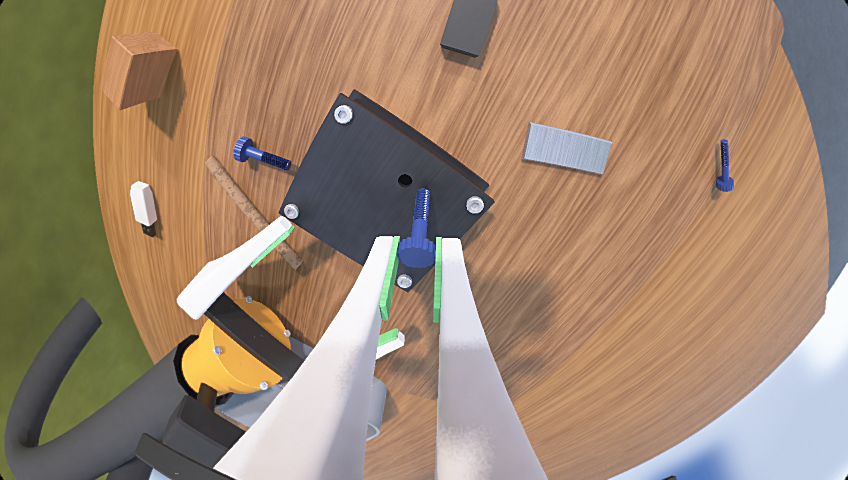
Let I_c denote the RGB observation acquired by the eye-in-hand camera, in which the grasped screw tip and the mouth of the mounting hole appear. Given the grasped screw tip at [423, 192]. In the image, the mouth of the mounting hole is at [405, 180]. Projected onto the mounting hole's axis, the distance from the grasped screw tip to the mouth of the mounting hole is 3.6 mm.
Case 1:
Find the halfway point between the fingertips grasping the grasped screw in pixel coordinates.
[418, 243]
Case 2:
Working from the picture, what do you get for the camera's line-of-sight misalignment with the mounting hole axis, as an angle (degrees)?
22
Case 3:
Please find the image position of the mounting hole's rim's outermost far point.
[403, 187]
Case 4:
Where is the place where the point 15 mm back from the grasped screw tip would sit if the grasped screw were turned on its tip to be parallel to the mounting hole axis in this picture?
[420, 211]
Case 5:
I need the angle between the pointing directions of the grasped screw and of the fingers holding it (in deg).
19
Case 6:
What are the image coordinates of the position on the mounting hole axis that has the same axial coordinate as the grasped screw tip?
[403, 184]
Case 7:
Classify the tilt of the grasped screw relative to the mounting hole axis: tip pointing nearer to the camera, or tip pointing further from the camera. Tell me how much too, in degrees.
21 deg nearer
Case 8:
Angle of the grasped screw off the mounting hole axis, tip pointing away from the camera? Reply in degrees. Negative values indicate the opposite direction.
-21
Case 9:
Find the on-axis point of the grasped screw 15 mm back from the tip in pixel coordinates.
[420, 225]
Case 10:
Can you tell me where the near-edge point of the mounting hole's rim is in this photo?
[406, 174]
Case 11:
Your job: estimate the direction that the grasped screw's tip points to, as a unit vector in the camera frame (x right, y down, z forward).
[0.08, -0.81, 0.58]
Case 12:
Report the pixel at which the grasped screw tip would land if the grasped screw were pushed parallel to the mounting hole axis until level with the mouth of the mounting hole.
[424, 189]
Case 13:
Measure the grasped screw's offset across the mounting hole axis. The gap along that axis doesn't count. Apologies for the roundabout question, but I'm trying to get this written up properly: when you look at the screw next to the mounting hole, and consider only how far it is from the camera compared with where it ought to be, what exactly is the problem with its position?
It's too far from the camera
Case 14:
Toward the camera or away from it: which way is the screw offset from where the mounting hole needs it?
Away
